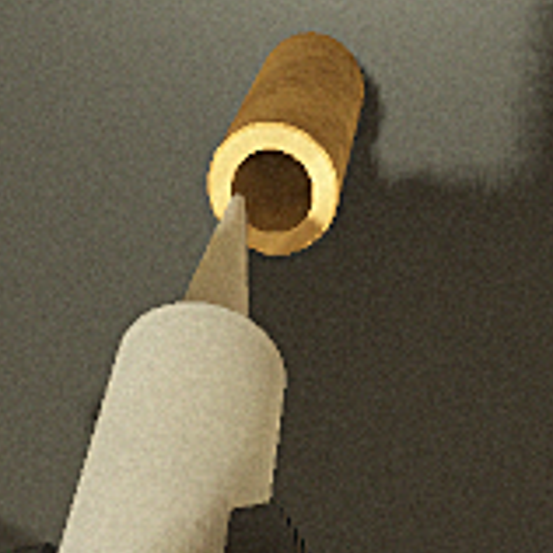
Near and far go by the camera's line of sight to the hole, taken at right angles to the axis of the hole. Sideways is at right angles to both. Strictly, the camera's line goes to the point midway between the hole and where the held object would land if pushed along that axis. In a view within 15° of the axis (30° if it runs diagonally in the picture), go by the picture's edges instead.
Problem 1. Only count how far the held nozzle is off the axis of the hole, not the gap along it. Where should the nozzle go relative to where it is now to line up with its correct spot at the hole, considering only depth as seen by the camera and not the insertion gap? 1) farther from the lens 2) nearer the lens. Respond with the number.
2
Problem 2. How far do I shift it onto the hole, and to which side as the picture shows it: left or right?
3.2 mm to the right
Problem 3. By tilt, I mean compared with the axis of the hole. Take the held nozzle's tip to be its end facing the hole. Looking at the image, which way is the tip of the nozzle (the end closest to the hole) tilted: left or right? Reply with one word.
left
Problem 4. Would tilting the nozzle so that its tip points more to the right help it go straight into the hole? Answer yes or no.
yes
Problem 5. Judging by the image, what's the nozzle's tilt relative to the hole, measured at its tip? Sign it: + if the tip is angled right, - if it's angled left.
-6.2°
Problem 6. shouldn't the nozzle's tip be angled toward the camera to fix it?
no
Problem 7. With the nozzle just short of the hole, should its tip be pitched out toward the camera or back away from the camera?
Back away from the camera
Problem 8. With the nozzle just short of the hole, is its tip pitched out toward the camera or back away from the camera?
Out toward the camera
